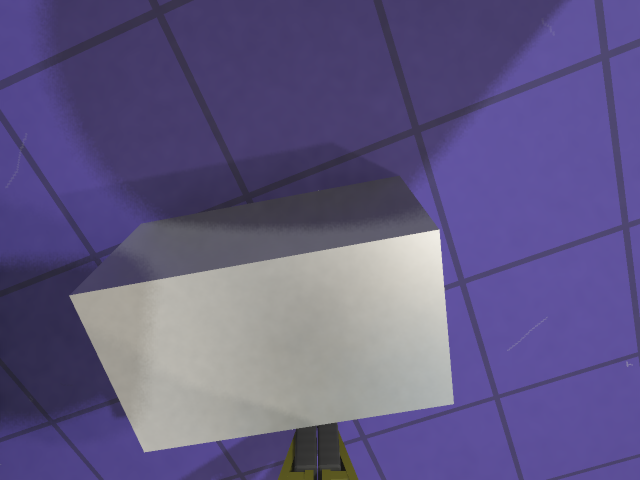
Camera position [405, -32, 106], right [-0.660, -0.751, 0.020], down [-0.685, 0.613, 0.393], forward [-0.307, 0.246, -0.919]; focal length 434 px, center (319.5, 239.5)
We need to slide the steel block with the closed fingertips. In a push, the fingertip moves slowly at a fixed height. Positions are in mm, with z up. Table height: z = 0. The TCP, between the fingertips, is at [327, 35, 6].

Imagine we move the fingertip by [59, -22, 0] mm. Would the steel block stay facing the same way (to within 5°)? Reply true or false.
false

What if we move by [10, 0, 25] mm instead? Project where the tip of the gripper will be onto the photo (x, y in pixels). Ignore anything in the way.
[289, 476]

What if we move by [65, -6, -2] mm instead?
[167, 263]

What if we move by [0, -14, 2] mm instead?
[354, 402]
